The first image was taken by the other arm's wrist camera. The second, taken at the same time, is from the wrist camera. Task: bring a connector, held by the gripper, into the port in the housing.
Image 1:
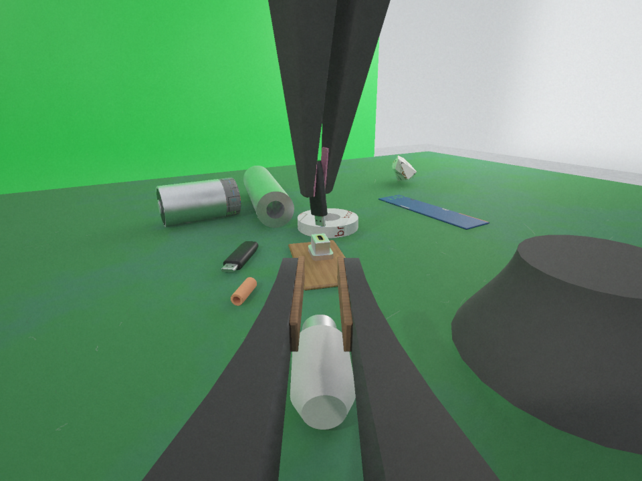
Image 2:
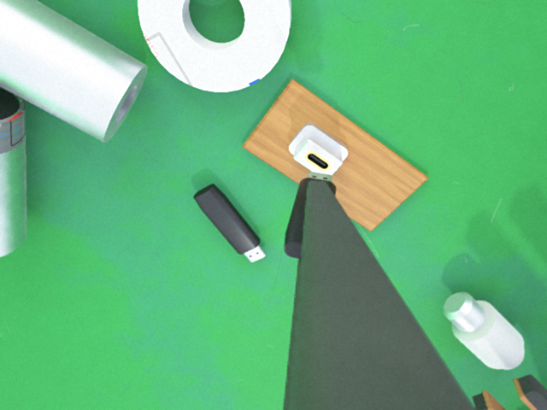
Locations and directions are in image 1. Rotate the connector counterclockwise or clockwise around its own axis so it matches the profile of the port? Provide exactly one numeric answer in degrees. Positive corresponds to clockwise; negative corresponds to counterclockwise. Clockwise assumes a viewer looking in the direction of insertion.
30

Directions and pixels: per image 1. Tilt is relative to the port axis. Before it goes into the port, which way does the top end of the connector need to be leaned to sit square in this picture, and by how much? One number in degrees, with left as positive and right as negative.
-5°

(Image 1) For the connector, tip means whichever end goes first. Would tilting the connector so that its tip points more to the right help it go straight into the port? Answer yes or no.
no

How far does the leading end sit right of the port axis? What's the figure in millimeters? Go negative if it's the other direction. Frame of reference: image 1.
0.3

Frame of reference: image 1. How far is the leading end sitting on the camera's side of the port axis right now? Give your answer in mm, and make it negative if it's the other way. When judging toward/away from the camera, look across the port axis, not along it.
1.2

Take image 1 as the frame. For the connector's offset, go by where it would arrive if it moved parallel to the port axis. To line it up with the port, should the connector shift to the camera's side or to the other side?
the other side

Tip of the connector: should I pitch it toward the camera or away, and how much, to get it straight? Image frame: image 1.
Away, 3°

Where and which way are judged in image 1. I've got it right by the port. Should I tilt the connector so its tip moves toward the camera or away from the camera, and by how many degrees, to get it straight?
Tip away from the camera, 3°
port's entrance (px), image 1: [320, 237]
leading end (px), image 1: [320, 225]
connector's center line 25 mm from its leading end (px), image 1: [316, 185]
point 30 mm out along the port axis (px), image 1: [319, 191]
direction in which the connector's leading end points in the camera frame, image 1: [0.10, 0.94, 0.32]
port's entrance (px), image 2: [317, 161]
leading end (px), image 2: [320, 175]
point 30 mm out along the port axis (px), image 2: [316, 208]
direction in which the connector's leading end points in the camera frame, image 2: [0.20, -0.56, 0.80]
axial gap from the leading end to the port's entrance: 8.8 mm
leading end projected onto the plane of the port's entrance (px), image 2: [320, 163]
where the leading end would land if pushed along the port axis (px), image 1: [320, 238]
